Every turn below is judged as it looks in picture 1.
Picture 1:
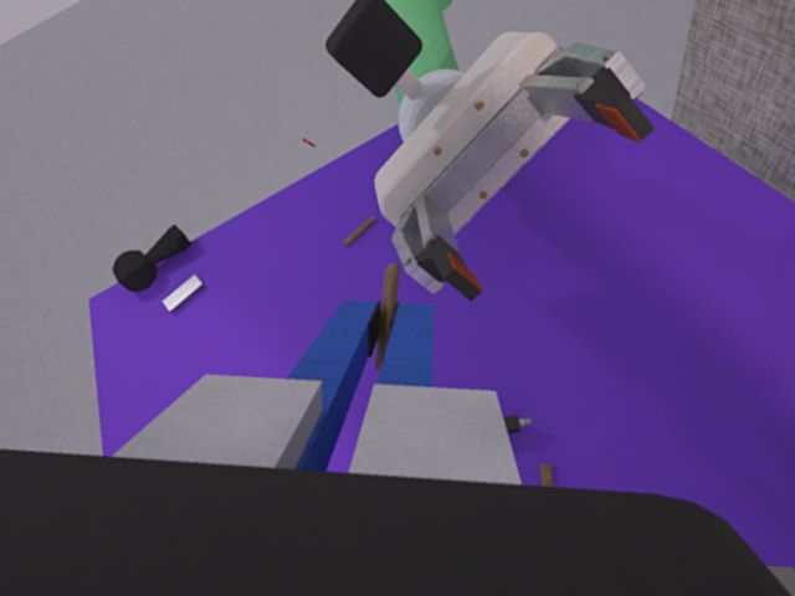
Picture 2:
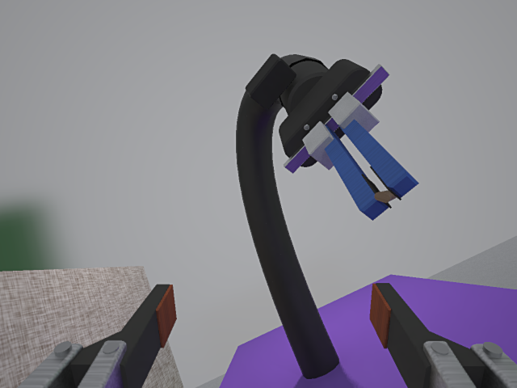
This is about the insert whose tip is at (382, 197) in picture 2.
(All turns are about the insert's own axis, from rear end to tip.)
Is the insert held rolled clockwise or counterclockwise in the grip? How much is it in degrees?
Clockwise, 30°

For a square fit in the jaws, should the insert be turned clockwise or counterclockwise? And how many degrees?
Counterclockwise, 30°
